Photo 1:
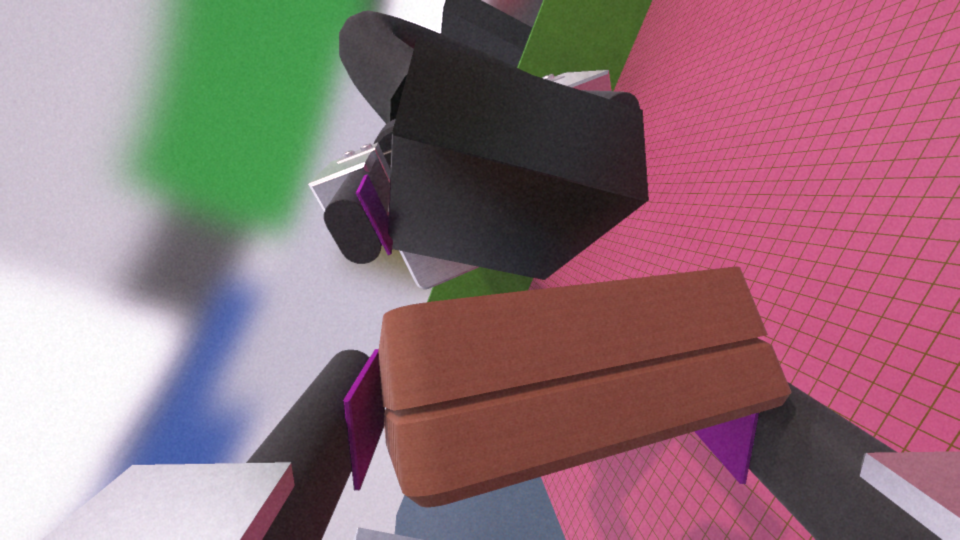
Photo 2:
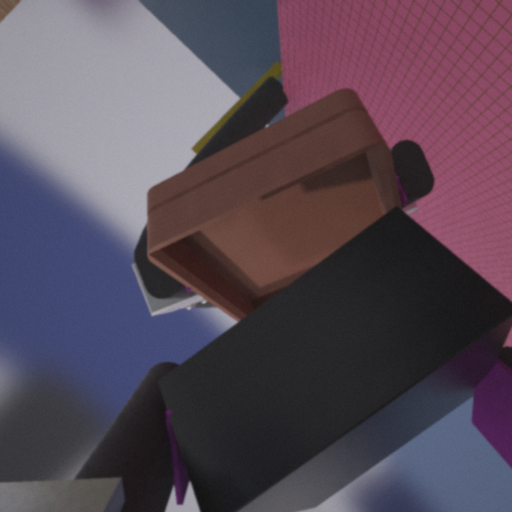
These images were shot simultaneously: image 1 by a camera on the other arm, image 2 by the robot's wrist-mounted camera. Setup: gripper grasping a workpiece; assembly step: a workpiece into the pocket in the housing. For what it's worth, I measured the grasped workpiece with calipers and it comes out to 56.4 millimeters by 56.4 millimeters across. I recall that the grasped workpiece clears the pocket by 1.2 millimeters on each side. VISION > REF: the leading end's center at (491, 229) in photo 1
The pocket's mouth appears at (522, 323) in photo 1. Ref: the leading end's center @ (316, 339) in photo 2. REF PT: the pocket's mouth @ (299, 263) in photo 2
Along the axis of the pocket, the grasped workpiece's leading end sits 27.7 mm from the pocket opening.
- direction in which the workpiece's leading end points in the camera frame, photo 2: [-0.46, -0.66, 0.60]
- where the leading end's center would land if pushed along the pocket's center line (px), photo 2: (291, 252)
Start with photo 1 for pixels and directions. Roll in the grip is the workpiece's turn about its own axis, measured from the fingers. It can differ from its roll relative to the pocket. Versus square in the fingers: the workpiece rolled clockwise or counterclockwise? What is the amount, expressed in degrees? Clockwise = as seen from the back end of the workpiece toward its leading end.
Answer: counterclockwise, 23°
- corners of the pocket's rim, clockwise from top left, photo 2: (159, 254), (374, 154), (403, 269), (256, 326)
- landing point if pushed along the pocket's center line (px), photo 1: (512, 328)
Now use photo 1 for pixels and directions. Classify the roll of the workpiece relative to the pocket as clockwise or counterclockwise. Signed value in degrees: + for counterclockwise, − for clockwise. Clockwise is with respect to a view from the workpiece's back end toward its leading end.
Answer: -1
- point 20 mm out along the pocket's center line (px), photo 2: (316, 321)
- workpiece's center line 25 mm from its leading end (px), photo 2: (379, 430)
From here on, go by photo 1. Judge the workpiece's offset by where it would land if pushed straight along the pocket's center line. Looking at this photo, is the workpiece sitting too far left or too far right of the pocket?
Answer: It's sitting too far left.
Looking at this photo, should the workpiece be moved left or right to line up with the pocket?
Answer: It should be moved right.
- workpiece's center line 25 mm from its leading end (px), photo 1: (500, 156)
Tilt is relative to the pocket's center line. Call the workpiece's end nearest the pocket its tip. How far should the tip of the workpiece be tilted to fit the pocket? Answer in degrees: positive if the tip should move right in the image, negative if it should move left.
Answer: +16°
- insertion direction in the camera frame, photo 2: [-0.20, -0.81, 0.55]
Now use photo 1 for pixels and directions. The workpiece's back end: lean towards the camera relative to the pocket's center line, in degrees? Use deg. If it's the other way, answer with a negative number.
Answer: -7
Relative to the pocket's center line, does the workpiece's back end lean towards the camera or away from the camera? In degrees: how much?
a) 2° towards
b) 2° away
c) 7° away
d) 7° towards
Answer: c
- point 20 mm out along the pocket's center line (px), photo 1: (505, 245)
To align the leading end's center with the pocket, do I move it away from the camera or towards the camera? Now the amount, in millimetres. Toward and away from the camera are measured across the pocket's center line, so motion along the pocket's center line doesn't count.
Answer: towards, 6 mm
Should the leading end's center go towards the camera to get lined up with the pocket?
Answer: yes
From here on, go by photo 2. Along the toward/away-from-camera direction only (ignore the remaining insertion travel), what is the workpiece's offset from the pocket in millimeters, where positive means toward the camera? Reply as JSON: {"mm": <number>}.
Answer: {"mm": 7}
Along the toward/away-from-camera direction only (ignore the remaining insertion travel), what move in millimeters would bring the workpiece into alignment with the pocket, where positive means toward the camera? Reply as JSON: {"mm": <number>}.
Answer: {"mm": -7}
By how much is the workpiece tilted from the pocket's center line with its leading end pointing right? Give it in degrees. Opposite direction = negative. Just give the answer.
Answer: -17
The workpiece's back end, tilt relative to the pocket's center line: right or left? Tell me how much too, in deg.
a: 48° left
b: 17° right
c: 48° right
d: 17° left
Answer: b
